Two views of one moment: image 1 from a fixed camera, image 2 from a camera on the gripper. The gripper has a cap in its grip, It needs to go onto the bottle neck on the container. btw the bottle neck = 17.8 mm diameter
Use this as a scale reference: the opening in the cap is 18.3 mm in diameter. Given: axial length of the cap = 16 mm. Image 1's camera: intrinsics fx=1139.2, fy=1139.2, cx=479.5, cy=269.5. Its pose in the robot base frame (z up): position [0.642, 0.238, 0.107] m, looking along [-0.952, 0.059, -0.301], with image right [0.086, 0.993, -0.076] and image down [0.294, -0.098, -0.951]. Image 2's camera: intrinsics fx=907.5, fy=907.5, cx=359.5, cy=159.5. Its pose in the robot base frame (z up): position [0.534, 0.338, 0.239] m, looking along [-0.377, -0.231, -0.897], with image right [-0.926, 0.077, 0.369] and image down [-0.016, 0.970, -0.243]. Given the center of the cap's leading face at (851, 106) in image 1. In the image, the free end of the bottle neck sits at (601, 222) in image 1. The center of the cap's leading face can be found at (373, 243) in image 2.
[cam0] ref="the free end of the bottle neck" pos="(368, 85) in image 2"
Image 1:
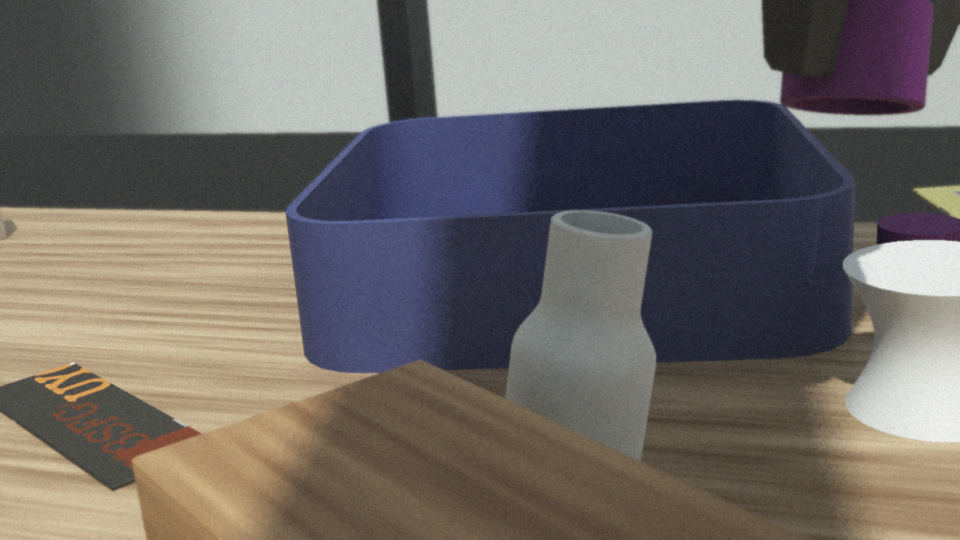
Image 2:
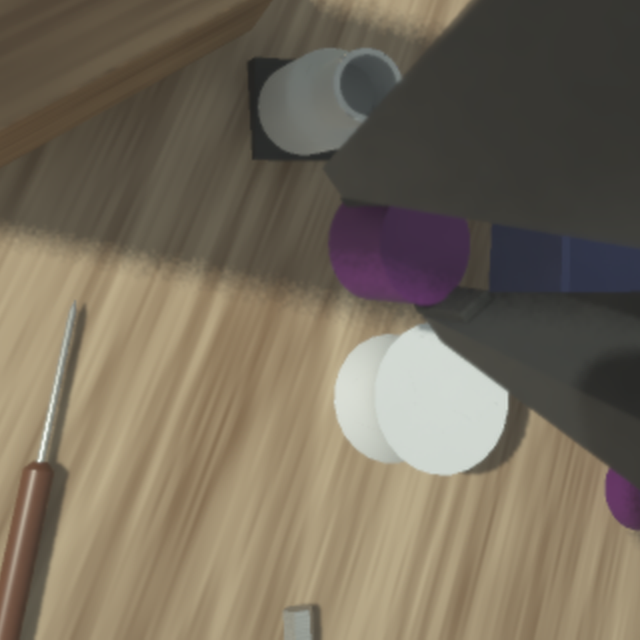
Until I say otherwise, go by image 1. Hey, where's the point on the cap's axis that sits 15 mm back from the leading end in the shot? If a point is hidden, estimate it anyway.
(858, 14)
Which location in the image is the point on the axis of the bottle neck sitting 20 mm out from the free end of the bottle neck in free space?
(617, 109)
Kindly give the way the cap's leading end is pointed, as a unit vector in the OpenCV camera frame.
[-0.07, 1.00, 0.02]
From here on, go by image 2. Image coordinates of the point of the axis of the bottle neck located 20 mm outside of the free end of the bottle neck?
(404, 72)
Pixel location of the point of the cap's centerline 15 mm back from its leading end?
(422, 244)
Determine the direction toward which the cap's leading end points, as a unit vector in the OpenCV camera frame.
[-0.61, 0.06, 0.79]
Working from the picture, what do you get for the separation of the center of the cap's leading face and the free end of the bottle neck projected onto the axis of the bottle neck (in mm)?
25 mm
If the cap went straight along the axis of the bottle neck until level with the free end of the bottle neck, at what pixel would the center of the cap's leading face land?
(329, 240)
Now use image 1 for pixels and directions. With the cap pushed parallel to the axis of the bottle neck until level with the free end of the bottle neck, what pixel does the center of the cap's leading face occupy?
(821, 255)
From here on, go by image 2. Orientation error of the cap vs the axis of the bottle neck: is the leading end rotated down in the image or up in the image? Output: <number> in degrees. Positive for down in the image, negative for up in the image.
-2
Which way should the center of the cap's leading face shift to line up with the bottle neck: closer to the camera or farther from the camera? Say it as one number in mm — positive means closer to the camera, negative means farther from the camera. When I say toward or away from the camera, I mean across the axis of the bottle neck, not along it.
-16
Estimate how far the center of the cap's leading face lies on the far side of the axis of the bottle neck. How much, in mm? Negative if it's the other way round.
-16
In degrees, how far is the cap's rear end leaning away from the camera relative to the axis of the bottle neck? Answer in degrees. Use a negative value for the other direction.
15
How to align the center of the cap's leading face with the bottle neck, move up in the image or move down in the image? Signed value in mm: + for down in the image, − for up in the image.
-34
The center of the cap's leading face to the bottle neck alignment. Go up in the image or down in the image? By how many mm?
up, 34 mm
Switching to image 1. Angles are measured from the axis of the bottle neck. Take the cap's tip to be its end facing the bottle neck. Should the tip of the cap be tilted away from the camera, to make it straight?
Yes
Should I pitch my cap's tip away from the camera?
Yes.
